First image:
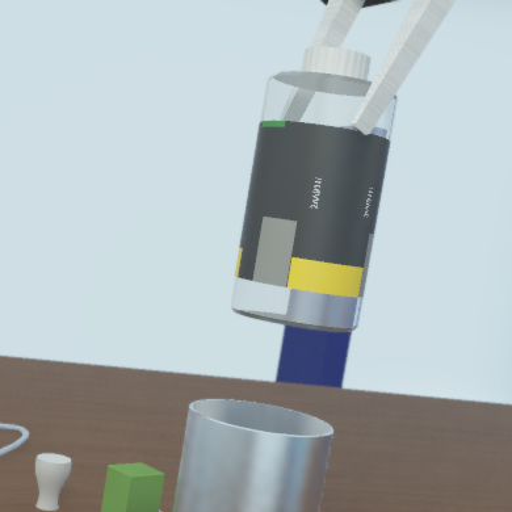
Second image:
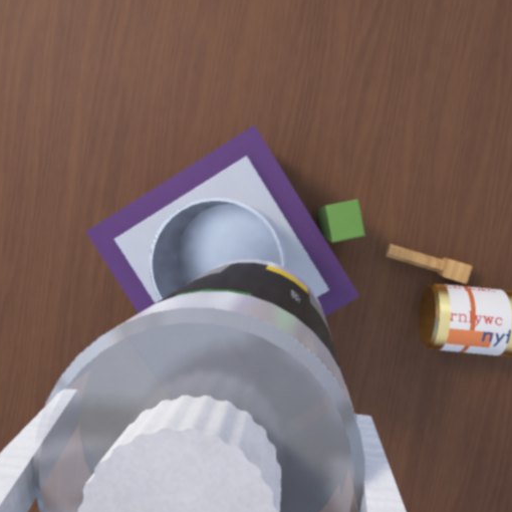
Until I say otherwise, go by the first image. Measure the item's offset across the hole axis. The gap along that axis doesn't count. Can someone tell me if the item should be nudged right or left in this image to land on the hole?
It should be nudged left.

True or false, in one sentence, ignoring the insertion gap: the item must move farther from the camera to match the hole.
False, it must not move farther from the camera.

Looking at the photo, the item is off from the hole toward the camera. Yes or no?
No
